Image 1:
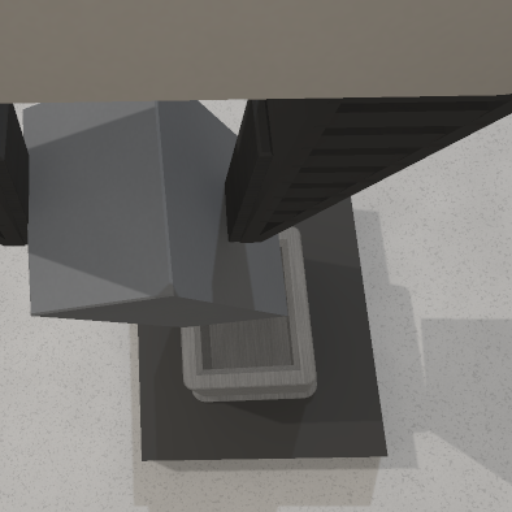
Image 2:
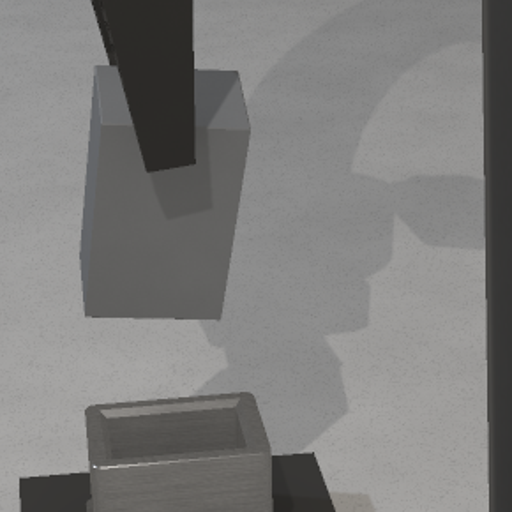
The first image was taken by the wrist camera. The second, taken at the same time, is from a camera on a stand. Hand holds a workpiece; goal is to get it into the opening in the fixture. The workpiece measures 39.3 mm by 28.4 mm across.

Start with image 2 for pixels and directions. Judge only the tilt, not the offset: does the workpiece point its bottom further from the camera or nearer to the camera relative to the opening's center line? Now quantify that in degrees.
Further, 16.3°
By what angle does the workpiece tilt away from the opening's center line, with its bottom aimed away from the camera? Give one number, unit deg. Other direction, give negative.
16.3
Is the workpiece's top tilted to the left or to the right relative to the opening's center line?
Right
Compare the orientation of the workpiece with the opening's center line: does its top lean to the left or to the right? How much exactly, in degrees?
Right, 8.0°
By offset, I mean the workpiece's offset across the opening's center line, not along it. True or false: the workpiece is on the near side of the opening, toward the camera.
True
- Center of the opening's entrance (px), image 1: (242,306)
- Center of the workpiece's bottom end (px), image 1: (226,248)
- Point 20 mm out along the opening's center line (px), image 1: (238,292)
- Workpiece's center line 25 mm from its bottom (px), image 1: (187,232)
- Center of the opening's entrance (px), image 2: (175,428)
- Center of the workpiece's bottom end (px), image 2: (149,288)
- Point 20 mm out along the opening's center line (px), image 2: (172,368)
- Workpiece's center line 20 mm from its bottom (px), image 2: (155,233)
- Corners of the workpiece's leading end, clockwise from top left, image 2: (79,256), (210,260), (220,320), (84,318)
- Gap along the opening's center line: 47 mm
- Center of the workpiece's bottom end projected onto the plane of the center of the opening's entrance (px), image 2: (157,430)
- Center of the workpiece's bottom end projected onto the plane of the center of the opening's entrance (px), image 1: (238,290)
